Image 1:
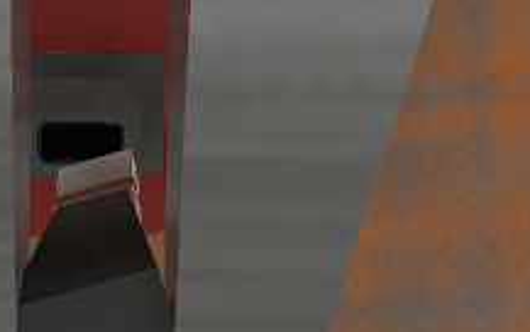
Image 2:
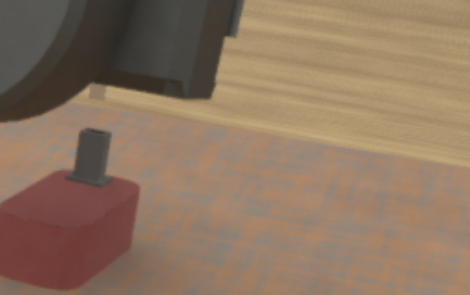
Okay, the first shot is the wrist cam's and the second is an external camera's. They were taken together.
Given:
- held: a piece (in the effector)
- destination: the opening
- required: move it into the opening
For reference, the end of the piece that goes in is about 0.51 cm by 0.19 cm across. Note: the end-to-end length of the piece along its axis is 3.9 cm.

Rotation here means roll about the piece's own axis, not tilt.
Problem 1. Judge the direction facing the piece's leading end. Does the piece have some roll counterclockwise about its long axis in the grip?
no

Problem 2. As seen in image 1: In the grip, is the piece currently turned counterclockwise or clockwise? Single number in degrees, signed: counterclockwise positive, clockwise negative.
17.2

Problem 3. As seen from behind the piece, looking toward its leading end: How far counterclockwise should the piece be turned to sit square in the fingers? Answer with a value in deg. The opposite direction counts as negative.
-17.2
